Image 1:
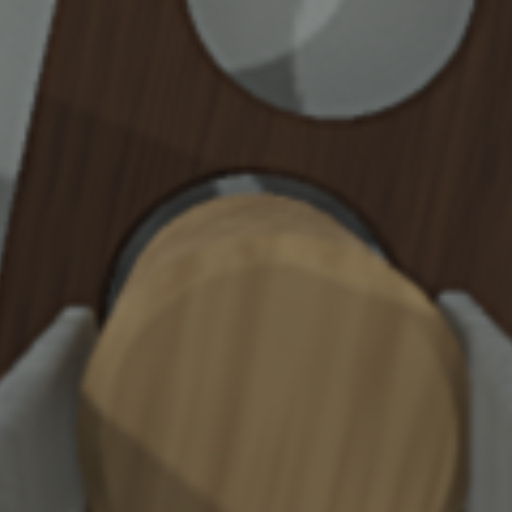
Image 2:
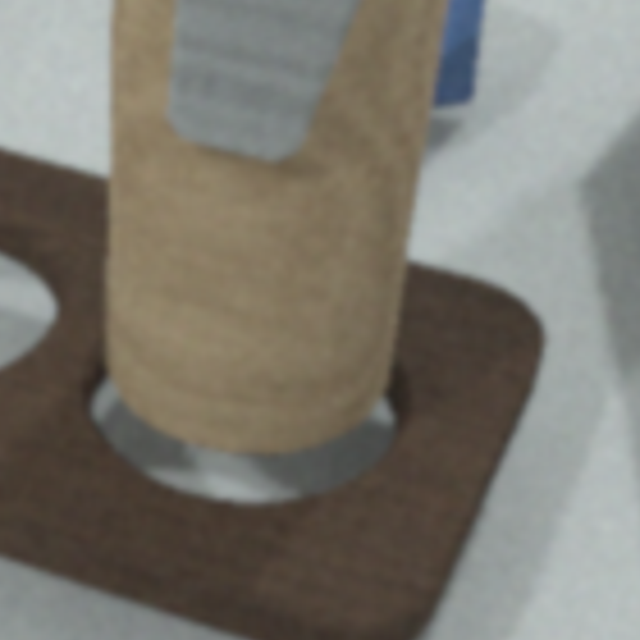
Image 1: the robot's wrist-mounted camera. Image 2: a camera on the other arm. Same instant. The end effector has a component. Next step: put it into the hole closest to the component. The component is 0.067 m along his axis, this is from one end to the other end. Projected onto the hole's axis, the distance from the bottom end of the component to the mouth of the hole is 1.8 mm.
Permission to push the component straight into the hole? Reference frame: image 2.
Yes. It's lined up and straight, so slide it straight in.
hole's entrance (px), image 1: (254, 324)
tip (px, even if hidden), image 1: (253, 325)
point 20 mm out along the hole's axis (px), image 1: (260, 349)
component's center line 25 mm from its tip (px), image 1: (260, 358)
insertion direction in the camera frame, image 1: [0.00, -0.14, 0.99]
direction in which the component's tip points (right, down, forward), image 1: [0.00, -0.14, 0.99]
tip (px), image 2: (246, 374)
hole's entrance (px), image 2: (246, 387)
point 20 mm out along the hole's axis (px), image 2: (260, 232)
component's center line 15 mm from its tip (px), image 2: (256, 259)
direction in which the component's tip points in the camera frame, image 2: [-0.04, 0.68, 0.73]
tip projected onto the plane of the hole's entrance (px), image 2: (245, 387)
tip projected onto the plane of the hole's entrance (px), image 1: (253, 323)
